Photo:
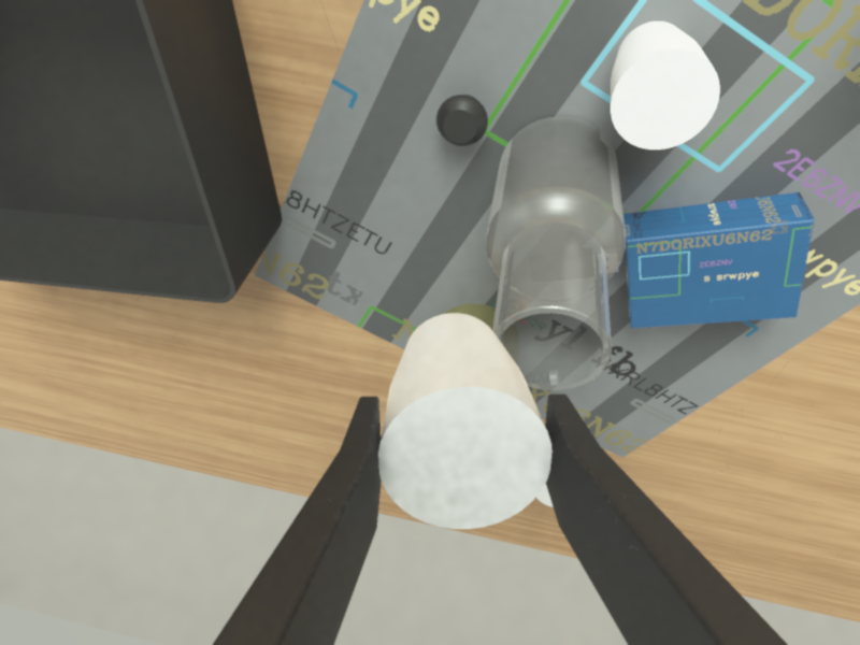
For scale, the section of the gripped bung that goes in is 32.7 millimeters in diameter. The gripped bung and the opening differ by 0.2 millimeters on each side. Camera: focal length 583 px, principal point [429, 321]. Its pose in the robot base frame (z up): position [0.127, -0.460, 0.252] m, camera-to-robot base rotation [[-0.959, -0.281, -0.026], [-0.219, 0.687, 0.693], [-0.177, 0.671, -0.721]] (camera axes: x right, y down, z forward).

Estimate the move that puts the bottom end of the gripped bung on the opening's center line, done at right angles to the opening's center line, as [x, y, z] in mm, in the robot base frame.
[-31.6, 13.3, 0.0]
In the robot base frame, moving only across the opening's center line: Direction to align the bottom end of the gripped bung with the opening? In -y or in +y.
+y
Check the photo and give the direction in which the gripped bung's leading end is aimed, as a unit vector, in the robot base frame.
[0.11, 0.36, -0.93]
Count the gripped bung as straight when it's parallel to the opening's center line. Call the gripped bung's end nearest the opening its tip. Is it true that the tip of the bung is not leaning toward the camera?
Yes
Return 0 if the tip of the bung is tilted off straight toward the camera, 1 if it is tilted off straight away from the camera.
1
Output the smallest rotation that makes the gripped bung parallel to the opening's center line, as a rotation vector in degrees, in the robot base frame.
[-21, 6, 0]
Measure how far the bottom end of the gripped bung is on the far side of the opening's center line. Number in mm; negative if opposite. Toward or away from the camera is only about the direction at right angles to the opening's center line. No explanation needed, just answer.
-20.2
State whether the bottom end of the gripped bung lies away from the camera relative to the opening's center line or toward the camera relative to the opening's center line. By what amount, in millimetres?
toward, 20.2 mm
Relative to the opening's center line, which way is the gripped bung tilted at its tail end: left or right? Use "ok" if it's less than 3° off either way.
right
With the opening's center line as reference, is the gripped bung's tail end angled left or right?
right
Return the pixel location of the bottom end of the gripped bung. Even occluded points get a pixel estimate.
[452, 357]
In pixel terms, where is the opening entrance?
[549, 351]
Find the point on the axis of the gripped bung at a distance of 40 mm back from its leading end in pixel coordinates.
[463, 447]
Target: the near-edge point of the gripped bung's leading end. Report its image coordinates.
[453, 313]
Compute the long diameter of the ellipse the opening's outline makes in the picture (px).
105 px
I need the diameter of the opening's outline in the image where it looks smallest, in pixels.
73 px
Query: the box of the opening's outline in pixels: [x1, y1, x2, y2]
[498, 313, 603, 386]
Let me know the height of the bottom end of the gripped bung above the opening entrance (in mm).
26.8 mm
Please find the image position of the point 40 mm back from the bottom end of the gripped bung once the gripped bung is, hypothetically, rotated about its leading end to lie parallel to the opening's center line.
[425, 487]
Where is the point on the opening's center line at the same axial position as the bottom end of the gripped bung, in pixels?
[547, 418]
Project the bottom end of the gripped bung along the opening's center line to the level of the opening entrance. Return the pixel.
[466, 294]
